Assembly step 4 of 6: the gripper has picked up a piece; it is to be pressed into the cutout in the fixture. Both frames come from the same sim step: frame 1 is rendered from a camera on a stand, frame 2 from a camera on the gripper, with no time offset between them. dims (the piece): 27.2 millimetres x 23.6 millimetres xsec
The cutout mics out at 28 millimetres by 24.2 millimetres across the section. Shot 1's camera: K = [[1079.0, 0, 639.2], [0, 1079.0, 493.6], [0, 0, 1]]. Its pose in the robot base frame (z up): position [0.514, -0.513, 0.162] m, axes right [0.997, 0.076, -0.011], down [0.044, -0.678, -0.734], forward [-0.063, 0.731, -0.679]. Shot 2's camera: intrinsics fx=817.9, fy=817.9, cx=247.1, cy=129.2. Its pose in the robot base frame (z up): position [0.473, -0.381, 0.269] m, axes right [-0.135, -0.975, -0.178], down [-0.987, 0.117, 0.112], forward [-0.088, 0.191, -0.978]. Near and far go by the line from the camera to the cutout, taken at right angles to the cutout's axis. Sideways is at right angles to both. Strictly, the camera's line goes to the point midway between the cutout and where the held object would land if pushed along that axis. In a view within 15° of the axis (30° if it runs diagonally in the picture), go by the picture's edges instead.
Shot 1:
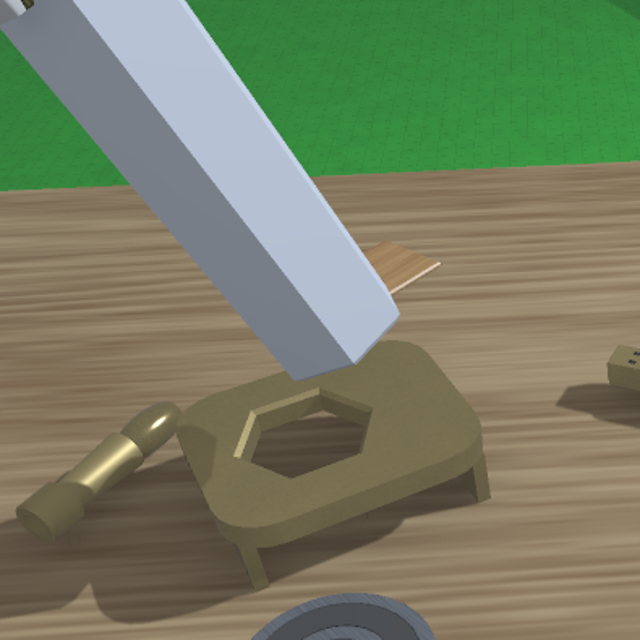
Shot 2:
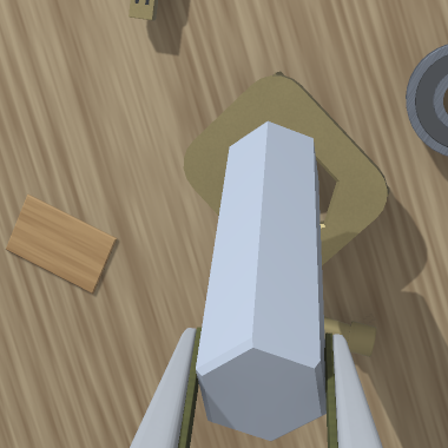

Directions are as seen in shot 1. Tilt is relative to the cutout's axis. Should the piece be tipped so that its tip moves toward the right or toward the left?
Its tip should move toward the left.

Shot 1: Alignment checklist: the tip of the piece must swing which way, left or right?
left

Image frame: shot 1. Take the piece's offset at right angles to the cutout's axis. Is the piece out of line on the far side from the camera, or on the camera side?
On the camera side, 5 mm.

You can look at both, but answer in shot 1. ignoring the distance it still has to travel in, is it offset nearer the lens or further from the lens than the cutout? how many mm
nearer the lens, 5 mm

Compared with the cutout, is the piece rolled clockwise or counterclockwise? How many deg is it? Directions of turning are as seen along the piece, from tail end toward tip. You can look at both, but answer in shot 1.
22° counterclockwise
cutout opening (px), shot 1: (304, 431)
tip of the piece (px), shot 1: (345, 337)
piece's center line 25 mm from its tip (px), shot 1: (265, 233)
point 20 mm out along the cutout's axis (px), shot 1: (282, 352)
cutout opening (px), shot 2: (292, 191)
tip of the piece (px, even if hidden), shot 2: (274, 161)
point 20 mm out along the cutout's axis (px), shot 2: (284, 204)
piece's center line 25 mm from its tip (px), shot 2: (271, 210)
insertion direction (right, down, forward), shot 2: [0.18, -0.11, 0.98]
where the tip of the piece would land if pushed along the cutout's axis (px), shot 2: (285, 149)
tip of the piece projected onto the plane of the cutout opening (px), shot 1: (367, 432)

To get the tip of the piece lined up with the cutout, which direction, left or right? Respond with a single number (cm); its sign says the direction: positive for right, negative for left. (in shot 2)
0.2

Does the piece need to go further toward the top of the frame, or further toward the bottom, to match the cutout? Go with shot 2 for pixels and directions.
Further toward the bottom

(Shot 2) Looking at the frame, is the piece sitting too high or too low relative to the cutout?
Too high
